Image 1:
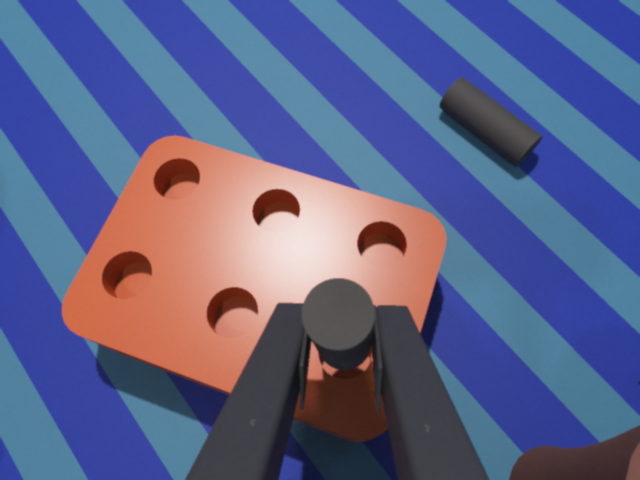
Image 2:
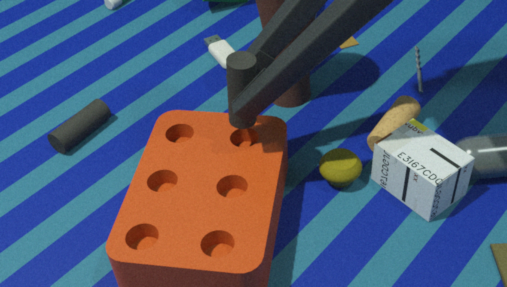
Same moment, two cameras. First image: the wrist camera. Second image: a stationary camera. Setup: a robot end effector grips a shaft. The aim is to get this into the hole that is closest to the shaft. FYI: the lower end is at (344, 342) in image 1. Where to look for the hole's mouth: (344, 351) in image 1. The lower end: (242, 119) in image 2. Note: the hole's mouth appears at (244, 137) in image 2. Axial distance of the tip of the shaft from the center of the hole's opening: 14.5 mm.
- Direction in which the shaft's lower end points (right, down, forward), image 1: [0.07, 0.33, 0.94]
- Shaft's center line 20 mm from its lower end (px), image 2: (242, 93)
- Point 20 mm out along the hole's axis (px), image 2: (242, 111)
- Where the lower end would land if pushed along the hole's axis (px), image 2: (244, 137)
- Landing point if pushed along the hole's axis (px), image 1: (343, 351)

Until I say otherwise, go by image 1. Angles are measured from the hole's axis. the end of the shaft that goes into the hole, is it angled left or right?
right

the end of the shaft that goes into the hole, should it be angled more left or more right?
left

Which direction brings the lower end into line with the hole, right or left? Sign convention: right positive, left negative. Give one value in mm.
0

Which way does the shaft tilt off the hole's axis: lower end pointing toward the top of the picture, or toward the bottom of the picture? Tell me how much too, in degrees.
2 deg up

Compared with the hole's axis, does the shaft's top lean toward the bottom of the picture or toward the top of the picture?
Down

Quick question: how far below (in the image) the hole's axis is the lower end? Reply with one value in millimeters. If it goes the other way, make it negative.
0

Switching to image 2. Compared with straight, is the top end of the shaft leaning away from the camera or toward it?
Toward

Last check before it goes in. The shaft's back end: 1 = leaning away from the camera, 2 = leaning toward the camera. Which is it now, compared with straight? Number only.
2

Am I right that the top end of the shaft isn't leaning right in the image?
No

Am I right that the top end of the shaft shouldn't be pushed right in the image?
Yes
